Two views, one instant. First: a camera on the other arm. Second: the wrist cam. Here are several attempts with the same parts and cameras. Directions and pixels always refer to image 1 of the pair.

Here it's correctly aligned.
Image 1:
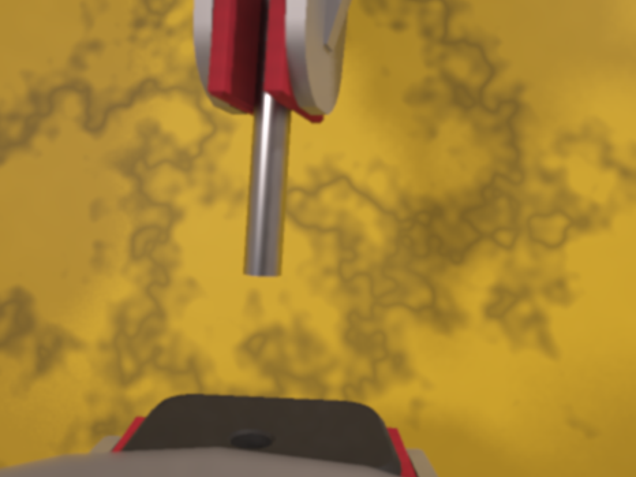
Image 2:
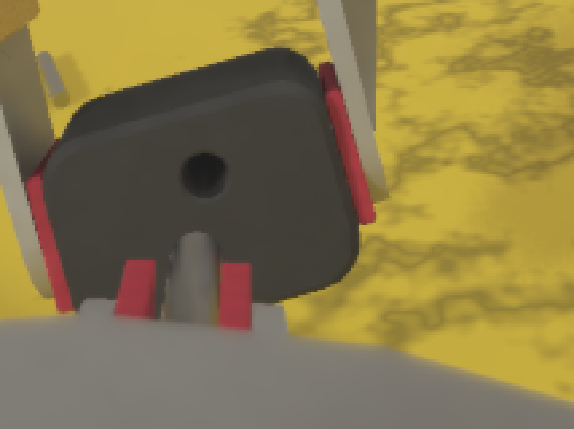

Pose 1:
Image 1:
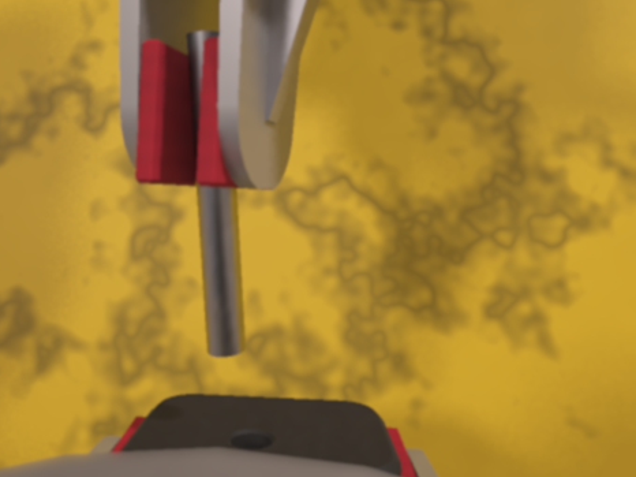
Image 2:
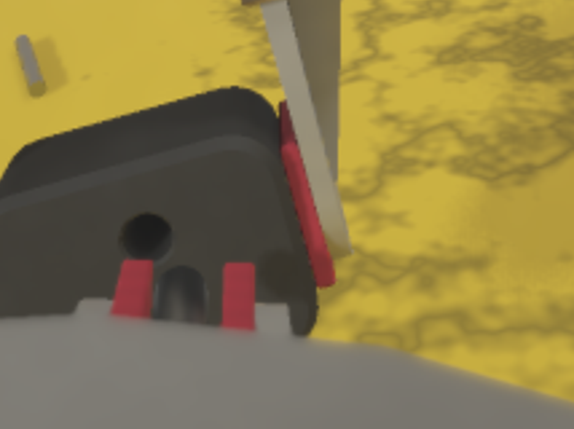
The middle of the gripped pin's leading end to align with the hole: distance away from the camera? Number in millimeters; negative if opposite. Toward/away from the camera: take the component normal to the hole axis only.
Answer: -1.5
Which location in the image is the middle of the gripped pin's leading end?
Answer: (226, 349)
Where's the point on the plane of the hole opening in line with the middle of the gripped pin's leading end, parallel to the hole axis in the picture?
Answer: (220, 433)
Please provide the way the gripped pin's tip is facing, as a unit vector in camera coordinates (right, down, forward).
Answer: [0.04, 0.99, 0.11]
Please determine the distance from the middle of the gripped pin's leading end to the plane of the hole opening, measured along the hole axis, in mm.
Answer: 10.5

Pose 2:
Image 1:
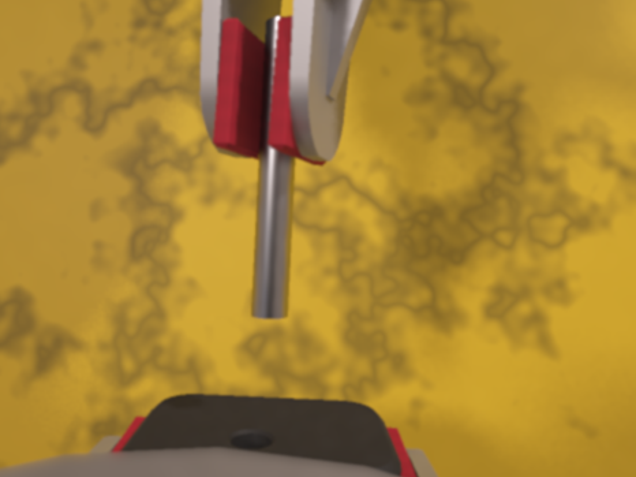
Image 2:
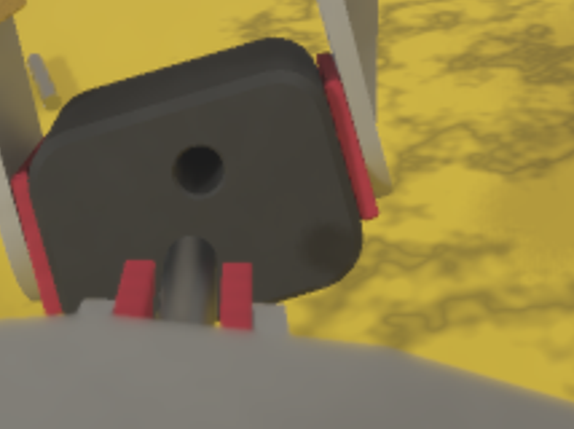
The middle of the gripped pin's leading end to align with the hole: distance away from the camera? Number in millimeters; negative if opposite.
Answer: -2.9
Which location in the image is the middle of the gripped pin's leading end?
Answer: (269, 315)
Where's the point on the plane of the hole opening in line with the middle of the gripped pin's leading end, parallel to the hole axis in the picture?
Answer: (262, 429)
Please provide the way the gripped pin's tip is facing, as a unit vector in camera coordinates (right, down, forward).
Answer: [-0.04, 1.00, -0.05]
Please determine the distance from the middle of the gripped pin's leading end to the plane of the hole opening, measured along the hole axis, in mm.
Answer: 14.7
